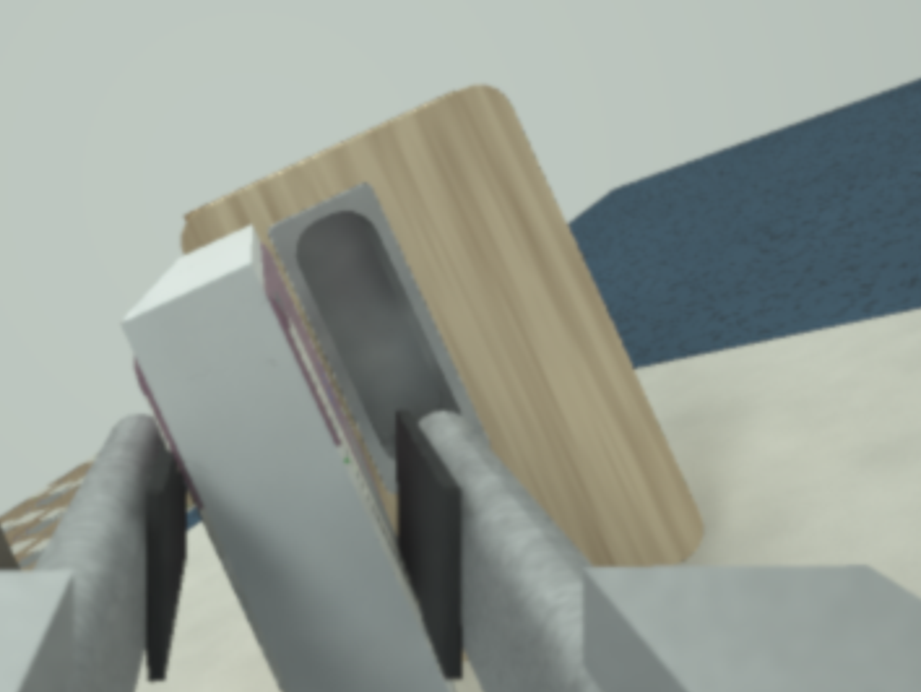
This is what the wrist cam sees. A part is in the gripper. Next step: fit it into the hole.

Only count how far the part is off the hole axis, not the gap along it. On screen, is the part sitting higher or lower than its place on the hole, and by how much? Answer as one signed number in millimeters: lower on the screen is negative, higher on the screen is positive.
-3.5 mm
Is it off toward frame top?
No
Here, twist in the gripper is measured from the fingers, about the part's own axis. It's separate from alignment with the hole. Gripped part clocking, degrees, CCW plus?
+24°
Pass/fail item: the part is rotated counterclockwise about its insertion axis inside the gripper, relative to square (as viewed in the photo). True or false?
True
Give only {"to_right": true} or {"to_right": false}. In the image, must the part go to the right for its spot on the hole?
{"to_right": true}
